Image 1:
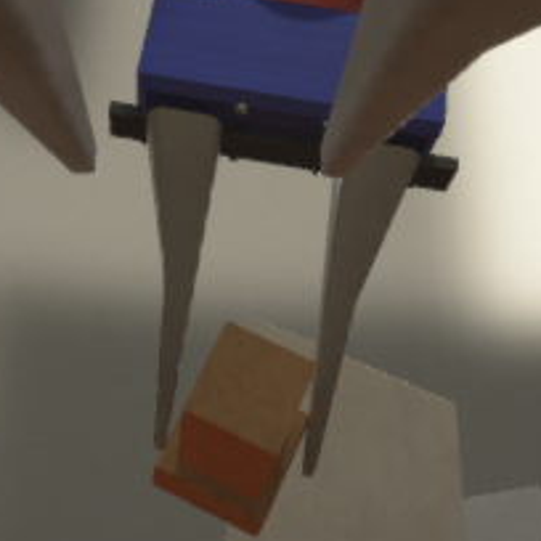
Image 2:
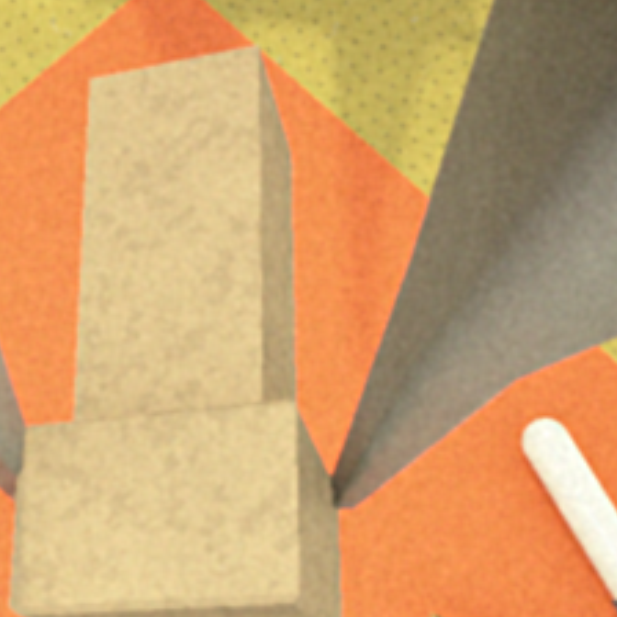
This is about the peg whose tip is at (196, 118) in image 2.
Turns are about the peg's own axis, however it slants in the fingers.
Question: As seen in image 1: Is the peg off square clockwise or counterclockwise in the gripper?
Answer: Clockwise

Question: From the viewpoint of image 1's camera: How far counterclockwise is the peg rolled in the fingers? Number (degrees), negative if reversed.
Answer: -17

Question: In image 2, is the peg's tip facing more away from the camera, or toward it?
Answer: Away
